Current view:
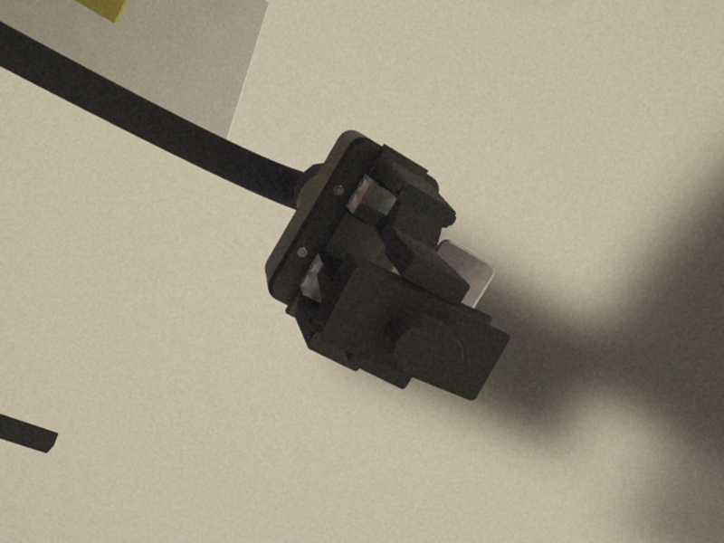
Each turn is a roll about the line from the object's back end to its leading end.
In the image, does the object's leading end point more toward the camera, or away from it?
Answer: Toward
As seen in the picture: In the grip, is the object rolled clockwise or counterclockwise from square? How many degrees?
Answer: 4 degrees counterclockwise
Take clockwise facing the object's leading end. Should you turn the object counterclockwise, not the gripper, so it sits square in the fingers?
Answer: No
